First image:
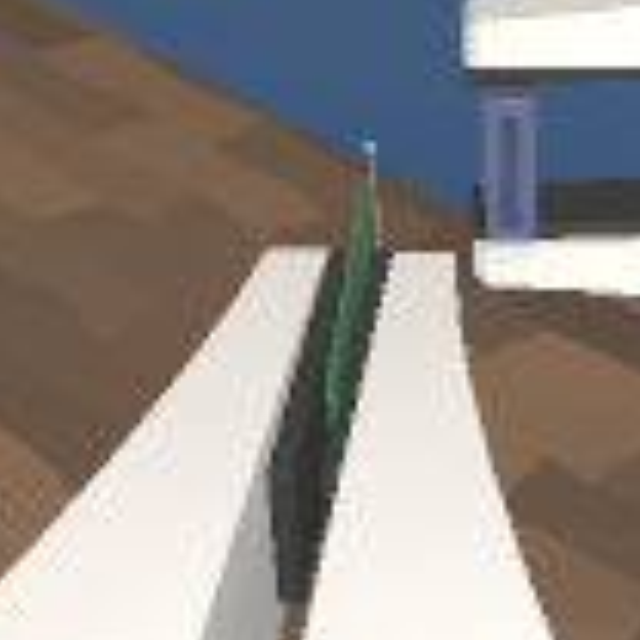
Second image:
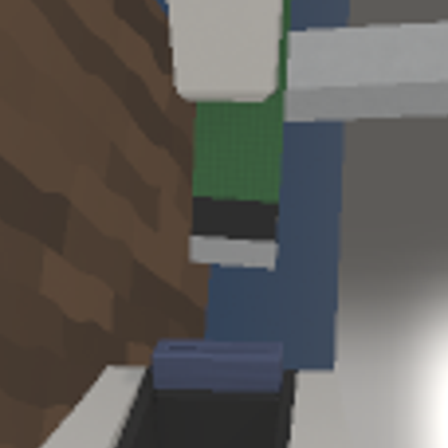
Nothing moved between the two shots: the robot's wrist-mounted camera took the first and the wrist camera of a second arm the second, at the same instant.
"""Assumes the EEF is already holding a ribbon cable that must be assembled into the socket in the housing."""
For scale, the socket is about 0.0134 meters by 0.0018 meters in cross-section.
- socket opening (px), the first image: (509,174)
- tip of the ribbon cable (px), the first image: (372,197)
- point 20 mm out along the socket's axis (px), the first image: (504,255)
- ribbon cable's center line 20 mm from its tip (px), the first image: (361,272)
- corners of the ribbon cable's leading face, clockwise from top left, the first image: (367,141), (375,141), (378,250), (371,250)
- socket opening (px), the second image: (217,347)
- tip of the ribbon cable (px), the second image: (233,264)
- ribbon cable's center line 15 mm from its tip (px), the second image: (237,165)
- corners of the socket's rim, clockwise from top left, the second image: (169,344), (267,346), (266,351), (167,348)
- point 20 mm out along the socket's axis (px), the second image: (213,203)
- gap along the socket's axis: 7.4 mm
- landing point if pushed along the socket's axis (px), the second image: (233,311)
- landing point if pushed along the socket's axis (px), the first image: (379,169)
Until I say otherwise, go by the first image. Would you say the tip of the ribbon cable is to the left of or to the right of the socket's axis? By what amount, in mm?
14.2 mm left
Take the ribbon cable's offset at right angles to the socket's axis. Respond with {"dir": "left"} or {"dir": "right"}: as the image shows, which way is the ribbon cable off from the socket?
{"dir": "left"}
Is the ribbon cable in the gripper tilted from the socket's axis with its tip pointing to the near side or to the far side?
far side
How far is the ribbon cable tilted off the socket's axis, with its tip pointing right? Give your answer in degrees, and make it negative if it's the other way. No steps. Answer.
-2.3
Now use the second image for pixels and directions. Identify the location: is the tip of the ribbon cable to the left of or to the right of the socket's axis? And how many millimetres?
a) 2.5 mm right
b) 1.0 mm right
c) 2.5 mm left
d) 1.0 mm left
a
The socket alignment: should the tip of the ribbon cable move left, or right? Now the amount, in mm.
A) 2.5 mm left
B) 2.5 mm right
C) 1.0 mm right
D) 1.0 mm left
A
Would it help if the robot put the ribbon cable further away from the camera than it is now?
No
